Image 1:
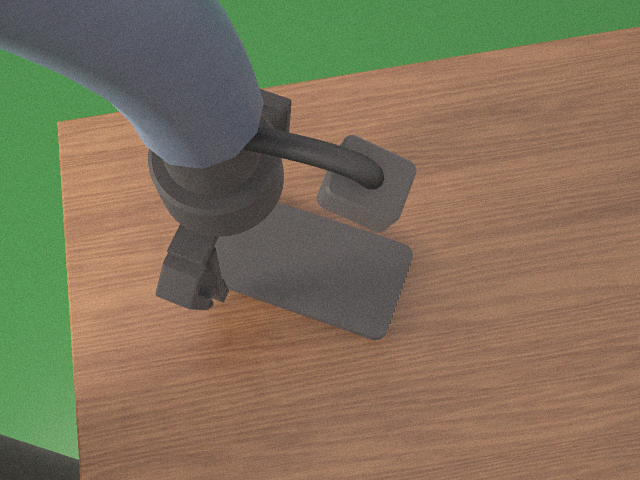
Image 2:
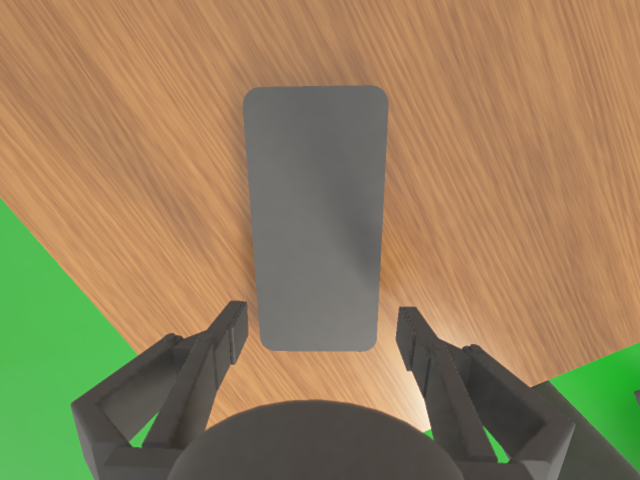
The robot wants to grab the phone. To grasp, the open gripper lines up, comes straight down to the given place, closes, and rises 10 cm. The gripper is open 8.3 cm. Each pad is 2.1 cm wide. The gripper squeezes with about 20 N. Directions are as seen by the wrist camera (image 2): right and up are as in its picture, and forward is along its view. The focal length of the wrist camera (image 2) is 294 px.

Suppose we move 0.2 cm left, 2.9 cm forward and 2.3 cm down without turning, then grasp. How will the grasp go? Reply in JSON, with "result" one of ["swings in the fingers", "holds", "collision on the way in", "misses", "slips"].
{"result": "holds"}

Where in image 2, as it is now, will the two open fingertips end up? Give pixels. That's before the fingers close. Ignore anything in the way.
(255, 341) and (381, 346)
